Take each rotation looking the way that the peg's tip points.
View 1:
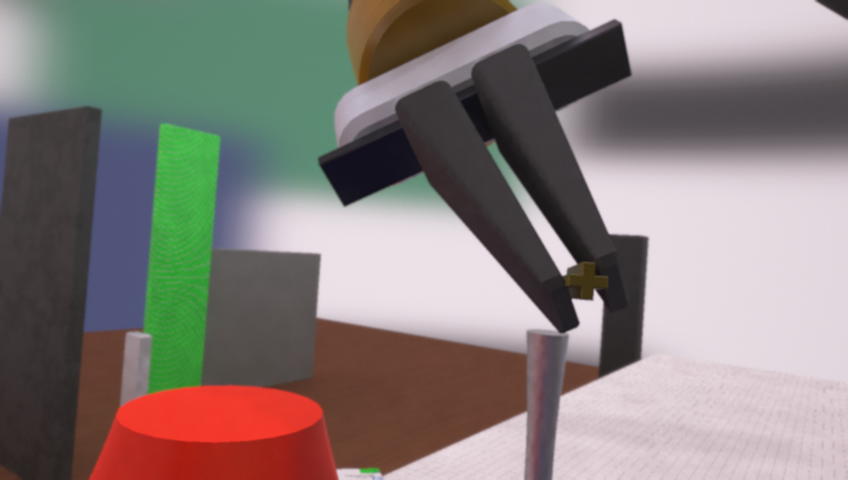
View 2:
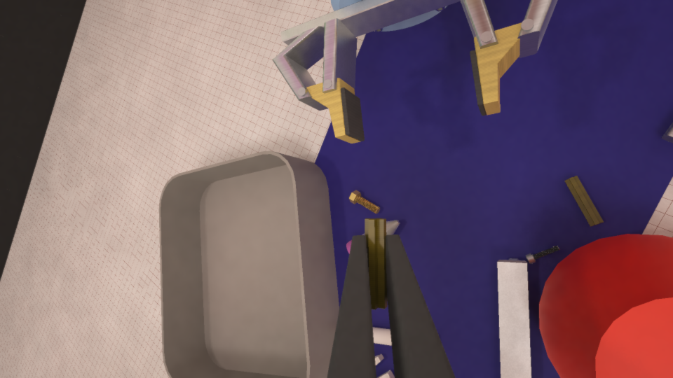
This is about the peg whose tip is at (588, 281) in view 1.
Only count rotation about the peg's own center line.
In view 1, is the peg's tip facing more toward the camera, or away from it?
Toward

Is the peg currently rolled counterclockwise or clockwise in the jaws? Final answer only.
Counterclockwise
